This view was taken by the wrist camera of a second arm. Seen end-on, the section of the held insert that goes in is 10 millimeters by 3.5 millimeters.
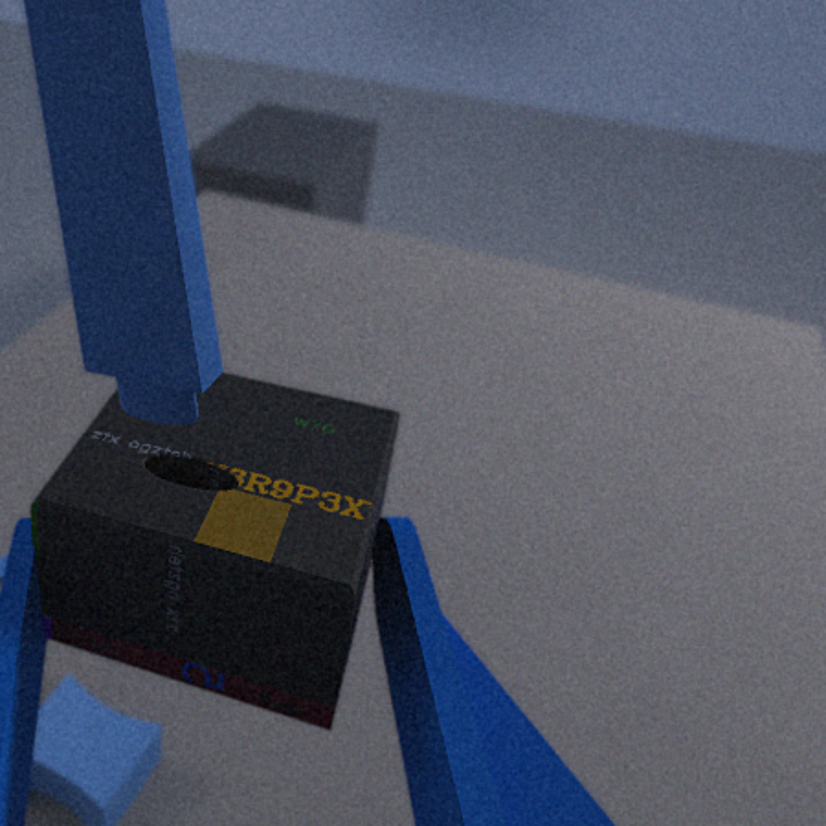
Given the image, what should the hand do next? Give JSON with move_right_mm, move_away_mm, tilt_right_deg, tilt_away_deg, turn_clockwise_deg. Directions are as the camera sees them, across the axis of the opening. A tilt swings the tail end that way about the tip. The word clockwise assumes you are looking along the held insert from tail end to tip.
{"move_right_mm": 3.8, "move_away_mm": 0.6, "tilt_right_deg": 9, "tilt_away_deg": -3, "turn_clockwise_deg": -10}
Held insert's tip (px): (159, 413)
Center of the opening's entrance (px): (190, 471)
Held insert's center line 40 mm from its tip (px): (100, 46)
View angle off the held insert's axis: 58°
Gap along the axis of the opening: 0.0084 m
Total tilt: 10°
